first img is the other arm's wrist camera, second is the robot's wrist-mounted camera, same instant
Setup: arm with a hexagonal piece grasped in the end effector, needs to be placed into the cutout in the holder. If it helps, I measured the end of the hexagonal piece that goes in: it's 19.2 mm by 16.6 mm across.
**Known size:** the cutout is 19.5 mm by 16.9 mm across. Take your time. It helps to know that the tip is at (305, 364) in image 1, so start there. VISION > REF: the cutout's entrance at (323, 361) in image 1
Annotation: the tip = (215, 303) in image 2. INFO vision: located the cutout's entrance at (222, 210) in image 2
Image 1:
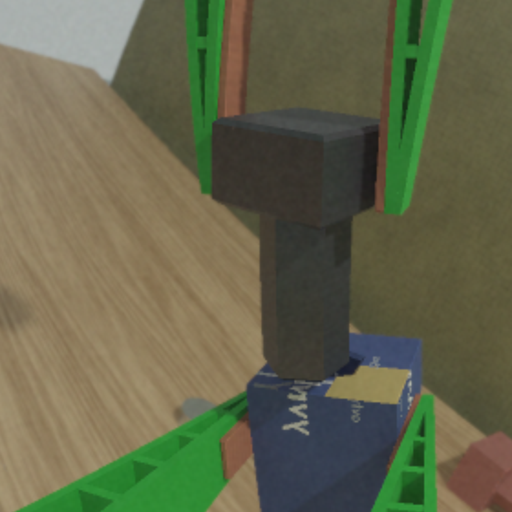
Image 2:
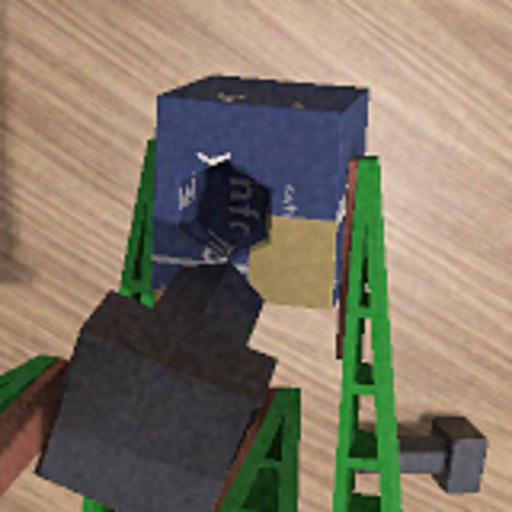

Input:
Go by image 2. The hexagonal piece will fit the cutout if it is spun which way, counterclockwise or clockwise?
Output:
counterclockwise
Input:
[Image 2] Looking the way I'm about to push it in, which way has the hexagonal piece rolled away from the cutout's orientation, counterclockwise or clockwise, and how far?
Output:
Clockwise, 18°.
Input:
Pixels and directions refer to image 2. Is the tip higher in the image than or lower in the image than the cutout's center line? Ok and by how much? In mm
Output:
16.3 mm lower
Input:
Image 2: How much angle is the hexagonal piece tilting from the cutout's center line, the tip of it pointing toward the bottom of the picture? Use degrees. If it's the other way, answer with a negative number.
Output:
-5
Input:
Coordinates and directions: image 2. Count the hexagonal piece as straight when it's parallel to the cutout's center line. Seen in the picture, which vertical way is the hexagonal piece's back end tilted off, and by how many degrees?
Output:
Down, 5°
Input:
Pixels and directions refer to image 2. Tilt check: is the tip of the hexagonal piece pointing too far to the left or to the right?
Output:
left
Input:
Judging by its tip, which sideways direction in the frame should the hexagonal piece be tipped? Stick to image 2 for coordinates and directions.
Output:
Right
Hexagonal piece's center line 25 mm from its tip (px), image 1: (304, 259)
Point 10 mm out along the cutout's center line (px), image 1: (322, 324)
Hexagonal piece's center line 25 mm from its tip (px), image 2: (185, 360)
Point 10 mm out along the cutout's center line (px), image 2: (208, 222)
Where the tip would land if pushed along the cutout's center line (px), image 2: (224, 293)
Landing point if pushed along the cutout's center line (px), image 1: (307, 390)
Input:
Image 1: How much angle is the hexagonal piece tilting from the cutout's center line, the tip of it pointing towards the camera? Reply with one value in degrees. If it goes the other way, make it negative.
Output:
-6
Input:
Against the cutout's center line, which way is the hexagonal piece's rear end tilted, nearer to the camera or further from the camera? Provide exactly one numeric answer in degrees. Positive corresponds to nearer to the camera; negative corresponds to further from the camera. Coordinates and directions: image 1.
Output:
6
